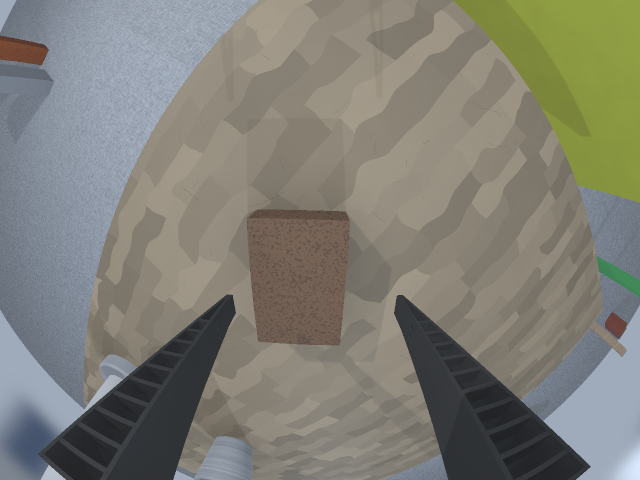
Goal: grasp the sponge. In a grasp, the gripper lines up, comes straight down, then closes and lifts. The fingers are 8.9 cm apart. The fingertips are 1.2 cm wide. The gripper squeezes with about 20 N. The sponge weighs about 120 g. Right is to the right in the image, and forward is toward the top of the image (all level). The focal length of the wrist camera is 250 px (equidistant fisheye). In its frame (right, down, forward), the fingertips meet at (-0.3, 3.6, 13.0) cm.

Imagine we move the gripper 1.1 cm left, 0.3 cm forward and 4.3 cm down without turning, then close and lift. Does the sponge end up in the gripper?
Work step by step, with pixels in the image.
Open fingertips: (237, 266) and (364, 267)
Their height above the table: 0.9 cm
Way in: clear.
The fingers overlap it by 1.7 cm from their tips.
Width at the pads: 6.0 cm
Once gripped, the pads press on it head-on.
Weight: about 120 g
Center of mass: (299, 280), 0.8 cm horizontally from the middle of where it's gripped
The pads can hold that.
Answer: Yes.

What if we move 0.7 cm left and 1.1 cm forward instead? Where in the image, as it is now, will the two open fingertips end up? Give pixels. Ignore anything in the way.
(219, 286) and (384, 288)

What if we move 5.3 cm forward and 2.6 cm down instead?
(238, 200) and (392, 200)

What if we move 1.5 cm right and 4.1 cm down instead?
(273, 273) and (400, 272)
